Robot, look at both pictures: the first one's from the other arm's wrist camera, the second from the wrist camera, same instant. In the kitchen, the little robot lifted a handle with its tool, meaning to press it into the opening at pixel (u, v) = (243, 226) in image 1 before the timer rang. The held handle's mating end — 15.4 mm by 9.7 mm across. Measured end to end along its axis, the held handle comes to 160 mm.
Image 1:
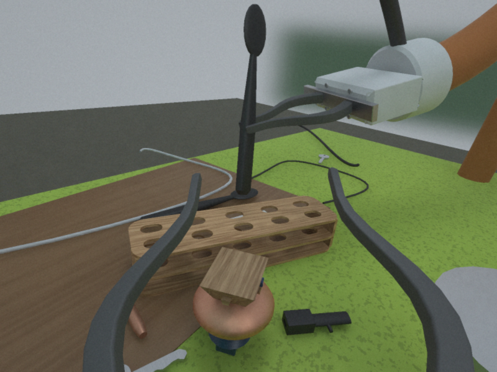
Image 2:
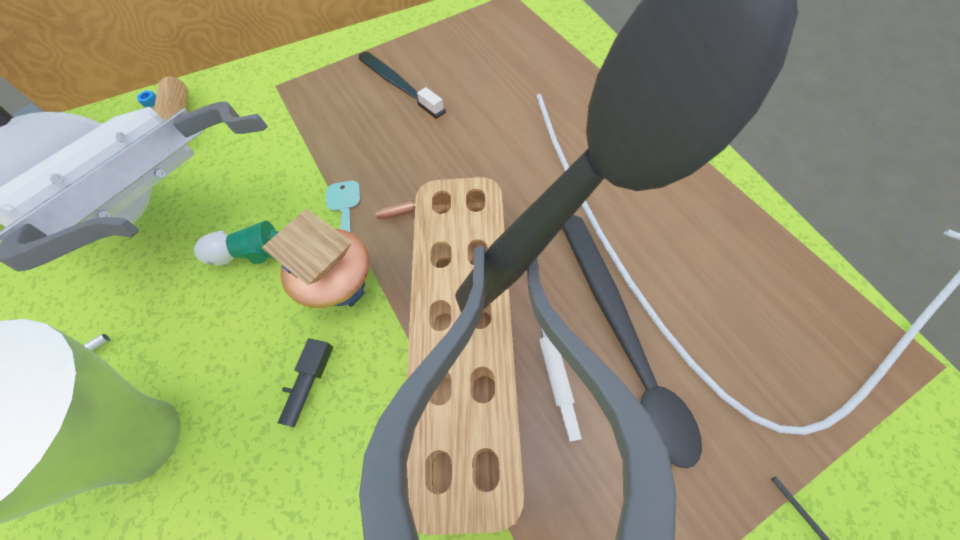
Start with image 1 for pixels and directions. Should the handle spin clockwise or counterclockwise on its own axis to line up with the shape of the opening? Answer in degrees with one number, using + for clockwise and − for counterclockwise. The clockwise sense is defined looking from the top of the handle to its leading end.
21
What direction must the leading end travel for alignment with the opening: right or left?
Right
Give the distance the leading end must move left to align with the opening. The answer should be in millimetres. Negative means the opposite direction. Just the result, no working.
-3
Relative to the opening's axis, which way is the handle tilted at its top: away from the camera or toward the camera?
Away
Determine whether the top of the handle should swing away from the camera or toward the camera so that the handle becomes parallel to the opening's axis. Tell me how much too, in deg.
Toward, 20 degrees
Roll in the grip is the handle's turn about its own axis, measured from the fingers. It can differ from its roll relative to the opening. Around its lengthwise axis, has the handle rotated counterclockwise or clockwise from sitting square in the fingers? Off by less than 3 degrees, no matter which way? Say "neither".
Counterclockwise
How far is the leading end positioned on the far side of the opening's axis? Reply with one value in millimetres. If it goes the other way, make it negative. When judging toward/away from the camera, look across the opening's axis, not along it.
16
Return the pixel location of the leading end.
x=242, y=194
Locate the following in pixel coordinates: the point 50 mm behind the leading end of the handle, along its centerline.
x=247, y=137
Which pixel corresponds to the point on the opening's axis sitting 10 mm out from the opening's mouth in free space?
x=244, y=216
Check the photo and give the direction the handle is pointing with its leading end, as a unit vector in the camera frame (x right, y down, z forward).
[-0.08, 0.99, 0.09]
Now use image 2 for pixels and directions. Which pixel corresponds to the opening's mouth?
x=440, y=315
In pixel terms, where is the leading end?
x=465, y=304
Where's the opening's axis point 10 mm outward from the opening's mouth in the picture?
x=437, y=308
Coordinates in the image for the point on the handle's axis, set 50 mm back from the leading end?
x=497, y=269
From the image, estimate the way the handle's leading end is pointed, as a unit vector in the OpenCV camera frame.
[-0.27, 0.33, 0.91]
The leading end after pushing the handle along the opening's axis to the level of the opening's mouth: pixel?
x=469, y=321
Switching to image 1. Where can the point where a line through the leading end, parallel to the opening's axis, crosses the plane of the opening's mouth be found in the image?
x=240, y=217
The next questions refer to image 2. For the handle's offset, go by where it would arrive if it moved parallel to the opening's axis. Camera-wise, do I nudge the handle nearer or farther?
farther
